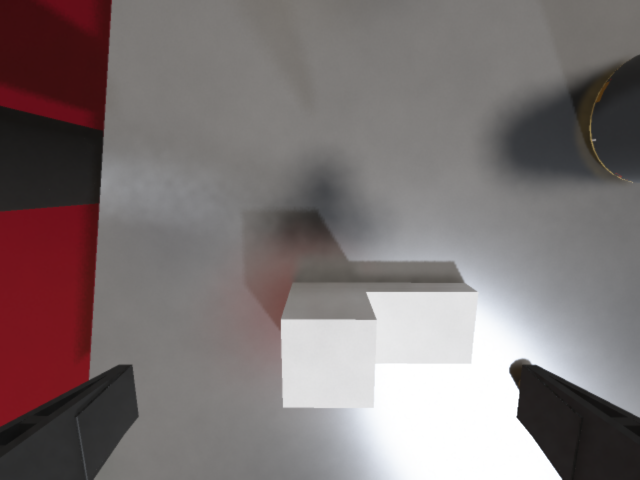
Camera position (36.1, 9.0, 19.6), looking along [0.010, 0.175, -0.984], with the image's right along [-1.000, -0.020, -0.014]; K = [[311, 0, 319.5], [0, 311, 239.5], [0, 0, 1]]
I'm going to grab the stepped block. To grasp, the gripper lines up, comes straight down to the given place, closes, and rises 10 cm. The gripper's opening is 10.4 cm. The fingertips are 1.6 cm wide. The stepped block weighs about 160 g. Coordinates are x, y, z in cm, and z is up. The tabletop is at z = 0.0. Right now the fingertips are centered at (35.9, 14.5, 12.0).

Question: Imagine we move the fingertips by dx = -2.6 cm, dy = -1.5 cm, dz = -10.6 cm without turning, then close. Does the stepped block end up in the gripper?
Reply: No

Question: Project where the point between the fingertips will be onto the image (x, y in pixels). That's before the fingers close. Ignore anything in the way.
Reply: (368, 253)
